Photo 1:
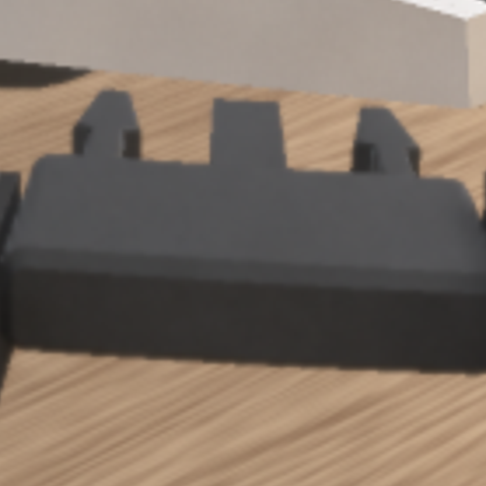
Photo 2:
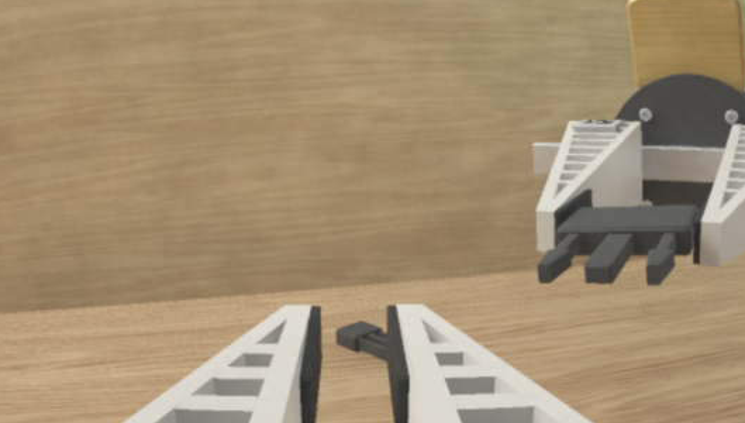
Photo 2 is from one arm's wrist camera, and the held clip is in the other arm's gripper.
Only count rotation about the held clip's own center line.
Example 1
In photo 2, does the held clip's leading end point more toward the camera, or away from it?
Toward
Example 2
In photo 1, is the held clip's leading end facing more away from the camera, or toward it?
Away
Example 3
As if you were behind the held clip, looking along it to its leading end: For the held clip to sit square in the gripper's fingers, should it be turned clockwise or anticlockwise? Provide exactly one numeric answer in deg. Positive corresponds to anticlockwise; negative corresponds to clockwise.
4
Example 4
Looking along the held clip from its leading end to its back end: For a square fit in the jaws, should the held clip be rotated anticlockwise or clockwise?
Clockwise
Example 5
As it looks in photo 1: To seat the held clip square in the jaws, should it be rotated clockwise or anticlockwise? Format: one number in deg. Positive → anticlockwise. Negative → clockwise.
4
